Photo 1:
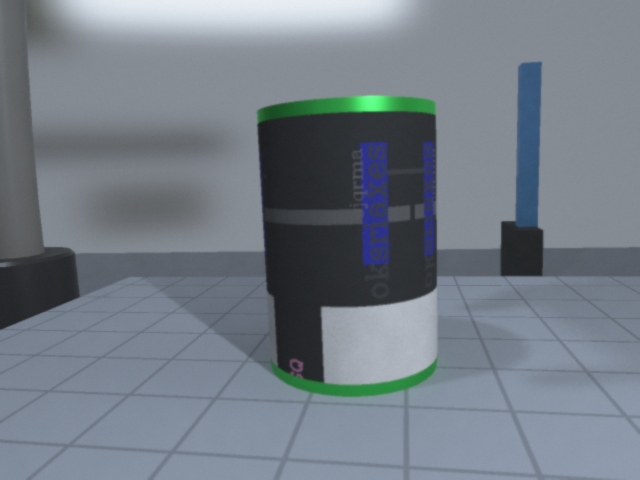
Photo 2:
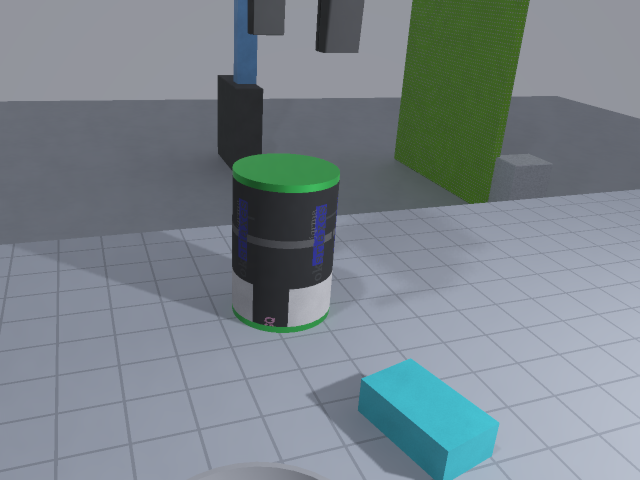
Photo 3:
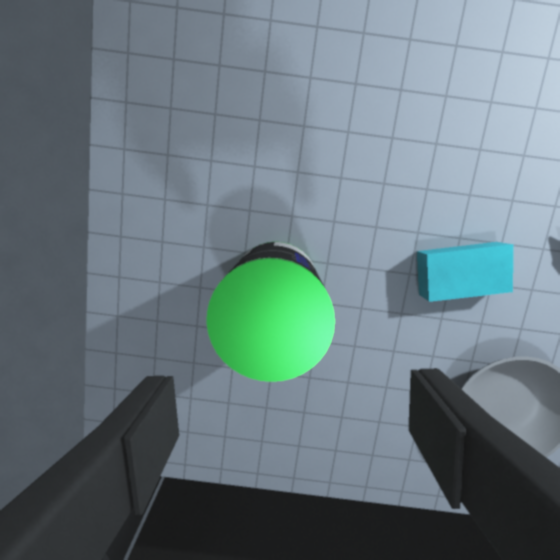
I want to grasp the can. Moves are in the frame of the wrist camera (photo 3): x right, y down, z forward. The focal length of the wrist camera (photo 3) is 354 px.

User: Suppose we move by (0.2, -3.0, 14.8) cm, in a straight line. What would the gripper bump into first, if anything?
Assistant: The can
